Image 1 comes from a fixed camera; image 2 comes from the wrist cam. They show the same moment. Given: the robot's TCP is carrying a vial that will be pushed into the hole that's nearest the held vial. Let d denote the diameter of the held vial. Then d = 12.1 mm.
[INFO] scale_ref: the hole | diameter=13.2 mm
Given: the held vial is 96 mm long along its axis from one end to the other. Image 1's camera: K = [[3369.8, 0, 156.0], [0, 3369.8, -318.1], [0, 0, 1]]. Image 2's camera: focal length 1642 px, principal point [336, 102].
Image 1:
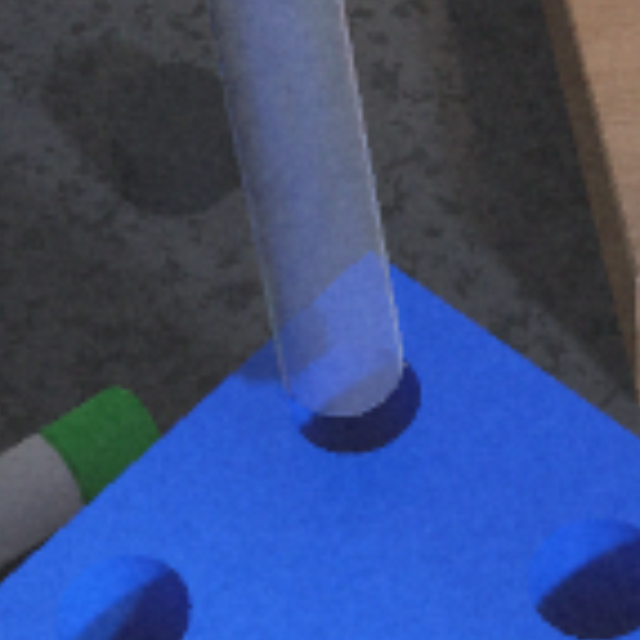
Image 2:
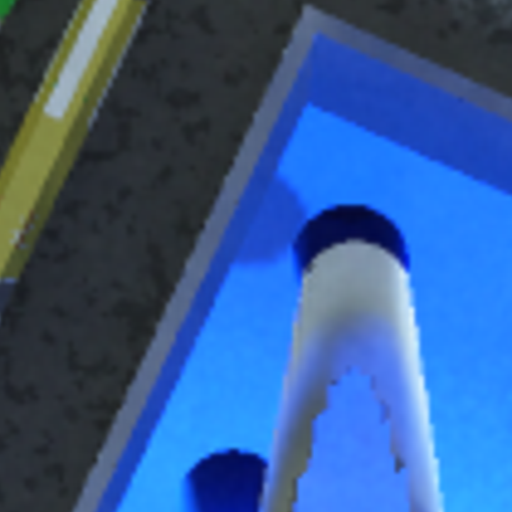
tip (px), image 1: [343, 373]
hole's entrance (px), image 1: [355, 398]
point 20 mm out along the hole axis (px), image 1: [325, 274]
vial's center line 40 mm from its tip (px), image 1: [288, 78]
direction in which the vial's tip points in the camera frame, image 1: [0.16, 0.79, 0.59]
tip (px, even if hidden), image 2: [355, 295]
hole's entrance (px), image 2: [350, 260]
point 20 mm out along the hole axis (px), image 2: [350, 315]
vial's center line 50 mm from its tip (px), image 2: [352, 429]
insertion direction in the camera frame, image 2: [0.01, -0.18, 0.98]
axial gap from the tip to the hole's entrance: 7.0 mm
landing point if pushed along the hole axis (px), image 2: [355, 277]
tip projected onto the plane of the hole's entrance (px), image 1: [353, 415]

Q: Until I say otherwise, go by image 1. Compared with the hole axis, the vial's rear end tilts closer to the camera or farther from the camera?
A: farther

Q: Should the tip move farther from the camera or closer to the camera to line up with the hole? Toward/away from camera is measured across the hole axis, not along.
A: farther

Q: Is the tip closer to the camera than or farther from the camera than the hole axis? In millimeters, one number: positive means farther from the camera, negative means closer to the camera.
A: -1.9

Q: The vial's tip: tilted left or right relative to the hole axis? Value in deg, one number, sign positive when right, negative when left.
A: -2

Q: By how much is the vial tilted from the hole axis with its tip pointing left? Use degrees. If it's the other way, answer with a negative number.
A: 2

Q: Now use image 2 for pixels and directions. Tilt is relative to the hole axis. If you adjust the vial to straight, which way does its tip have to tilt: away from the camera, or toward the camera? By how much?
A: Toward the camera, 5 degrees
